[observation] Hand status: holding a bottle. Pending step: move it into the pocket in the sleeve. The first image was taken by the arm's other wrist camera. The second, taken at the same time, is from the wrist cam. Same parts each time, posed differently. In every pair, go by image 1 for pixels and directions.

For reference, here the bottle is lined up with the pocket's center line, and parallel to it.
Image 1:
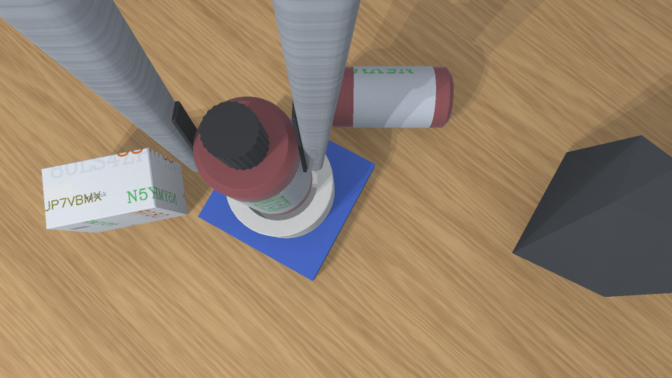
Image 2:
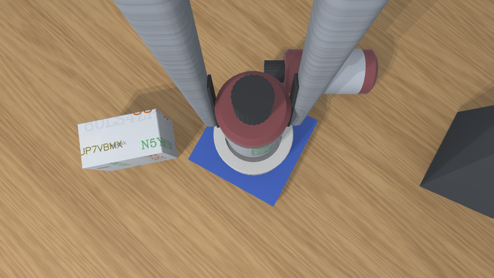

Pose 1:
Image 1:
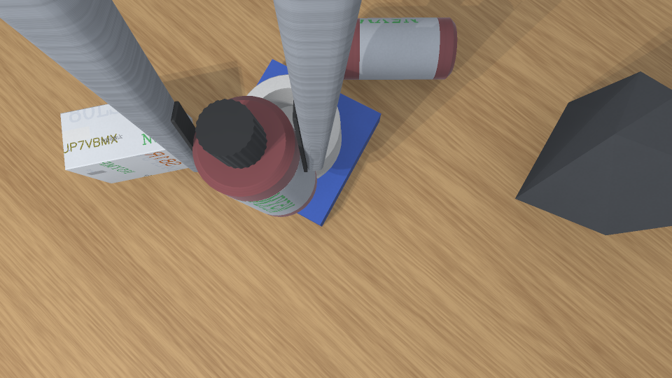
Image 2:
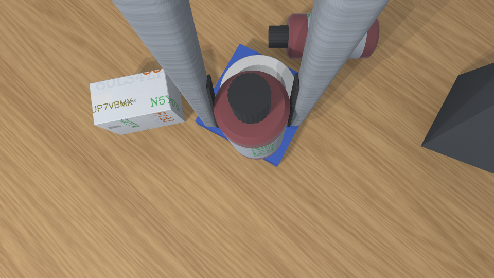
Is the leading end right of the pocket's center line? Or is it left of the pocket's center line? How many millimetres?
1 mm left
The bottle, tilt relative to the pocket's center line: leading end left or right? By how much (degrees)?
2° right
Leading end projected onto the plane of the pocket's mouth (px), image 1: (284, 184)

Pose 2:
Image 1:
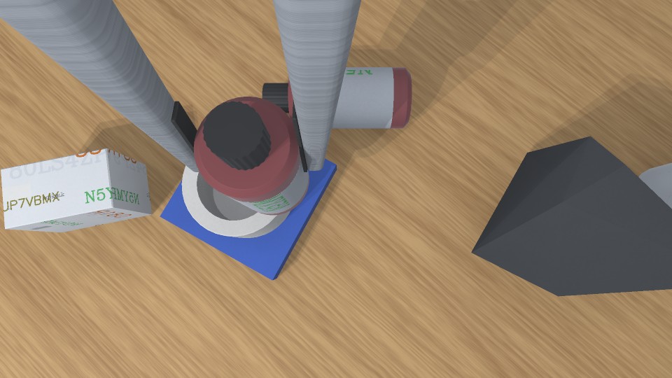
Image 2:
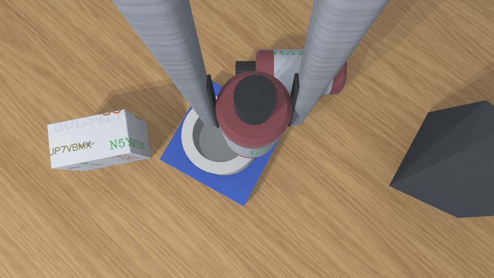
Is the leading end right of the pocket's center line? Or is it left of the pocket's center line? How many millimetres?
16 mm right
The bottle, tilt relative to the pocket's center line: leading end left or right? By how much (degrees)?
2° left
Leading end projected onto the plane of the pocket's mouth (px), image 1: (275, 182)

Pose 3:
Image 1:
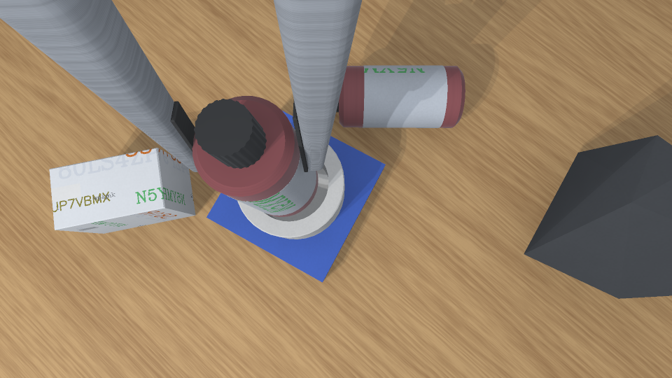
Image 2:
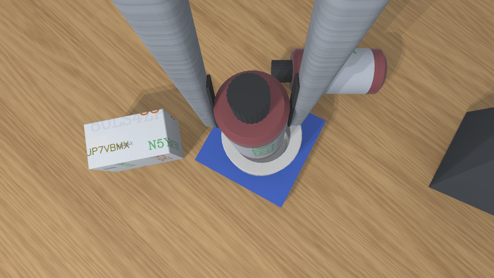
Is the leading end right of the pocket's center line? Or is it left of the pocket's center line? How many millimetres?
2 mm left
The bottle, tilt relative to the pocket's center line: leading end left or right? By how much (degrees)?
3° right
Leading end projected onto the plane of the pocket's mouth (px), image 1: (284, 182)

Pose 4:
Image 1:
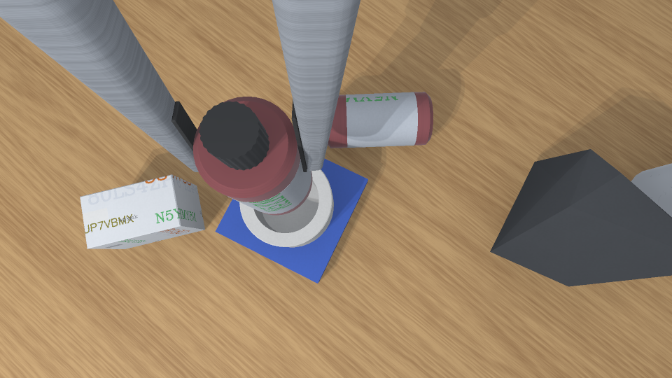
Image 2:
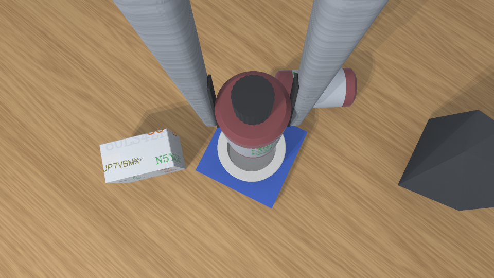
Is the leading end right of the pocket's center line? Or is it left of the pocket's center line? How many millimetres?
1 mm right
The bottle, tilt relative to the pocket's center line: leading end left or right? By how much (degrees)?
0°
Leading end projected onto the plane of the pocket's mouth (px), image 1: (288, 191)

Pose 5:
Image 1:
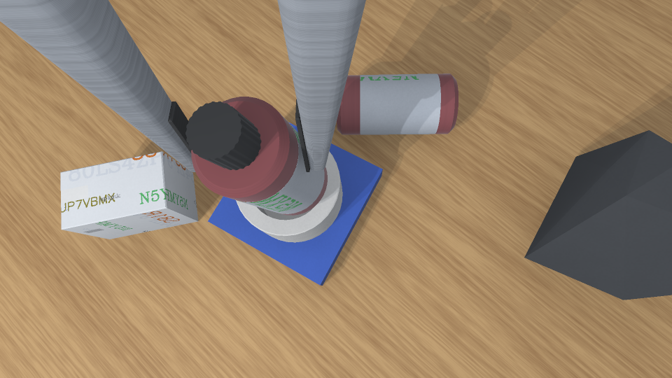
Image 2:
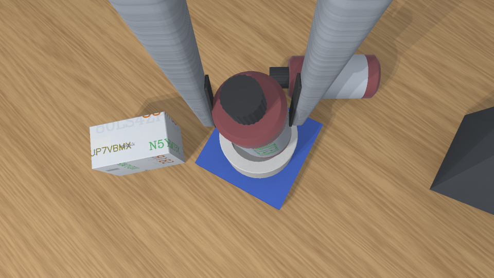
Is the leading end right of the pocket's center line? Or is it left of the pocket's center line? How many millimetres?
4 mm right
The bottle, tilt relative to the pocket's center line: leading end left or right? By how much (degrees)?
7° right
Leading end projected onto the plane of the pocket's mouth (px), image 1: (296, 184)
